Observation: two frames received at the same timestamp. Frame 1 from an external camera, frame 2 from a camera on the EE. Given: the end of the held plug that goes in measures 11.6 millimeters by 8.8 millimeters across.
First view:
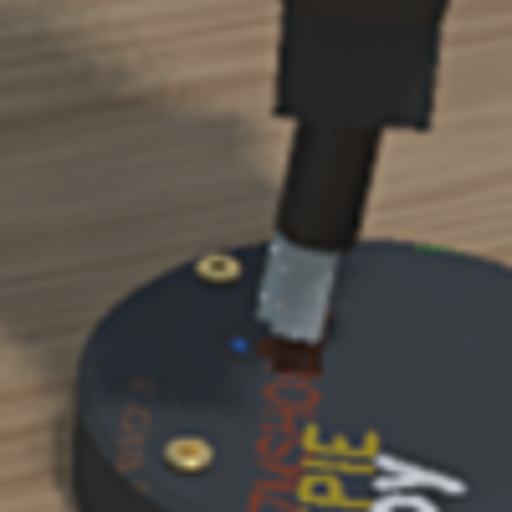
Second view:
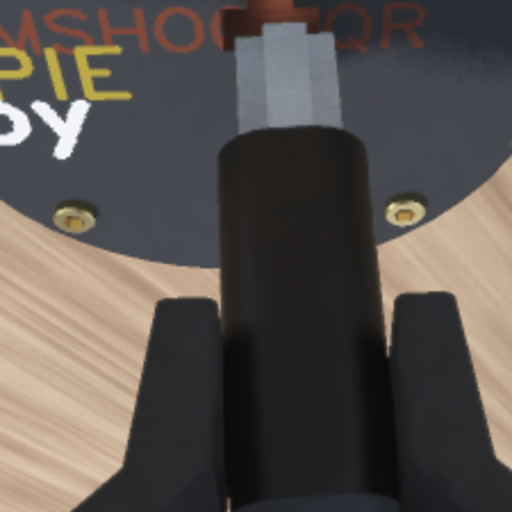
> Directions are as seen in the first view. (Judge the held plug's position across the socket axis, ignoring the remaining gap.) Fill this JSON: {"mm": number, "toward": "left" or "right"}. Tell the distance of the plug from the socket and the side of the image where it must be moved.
{"mm": 1, "toward": "right"}
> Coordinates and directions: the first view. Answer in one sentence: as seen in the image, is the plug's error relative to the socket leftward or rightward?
Its error is leftward.
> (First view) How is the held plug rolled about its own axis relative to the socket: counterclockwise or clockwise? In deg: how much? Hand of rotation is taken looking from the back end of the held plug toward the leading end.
0.0°
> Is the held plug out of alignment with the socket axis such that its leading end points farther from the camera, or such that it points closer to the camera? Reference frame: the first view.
Closer
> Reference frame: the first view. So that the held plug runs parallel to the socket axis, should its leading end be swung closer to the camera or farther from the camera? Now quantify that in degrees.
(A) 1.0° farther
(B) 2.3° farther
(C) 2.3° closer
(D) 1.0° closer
B
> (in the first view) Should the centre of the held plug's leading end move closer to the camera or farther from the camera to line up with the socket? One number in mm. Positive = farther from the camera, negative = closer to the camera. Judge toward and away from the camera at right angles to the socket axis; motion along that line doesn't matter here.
-2
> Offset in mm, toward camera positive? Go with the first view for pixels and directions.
-2 mm
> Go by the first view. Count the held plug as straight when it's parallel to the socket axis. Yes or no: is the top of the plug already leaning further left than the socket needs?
no
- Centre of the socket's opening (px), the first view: (298, 352)
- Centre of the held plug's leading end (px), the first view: (296, 318)
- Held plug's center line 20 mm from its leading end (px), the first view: (323, 195)
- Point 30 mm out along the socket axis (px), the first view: (314, 168)
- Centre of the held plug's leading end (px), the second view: (285, 51)
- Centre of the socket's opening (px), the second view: (270, 30)
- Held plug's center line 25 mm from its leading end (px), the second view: (296, 231)
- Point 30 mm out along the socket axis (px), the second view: (270, 225)
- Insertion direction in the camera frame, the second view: [-0.03, -0.80, 0.60]
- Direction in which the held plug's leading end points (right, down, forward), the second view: [-0.07, -0.86, 0.50]
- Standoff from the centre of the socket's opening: 4 mm
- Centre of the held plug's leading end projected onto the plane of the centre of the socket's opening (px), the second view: (284, 25)
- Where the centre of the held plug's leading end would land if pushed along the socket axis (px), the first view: (294, 345)
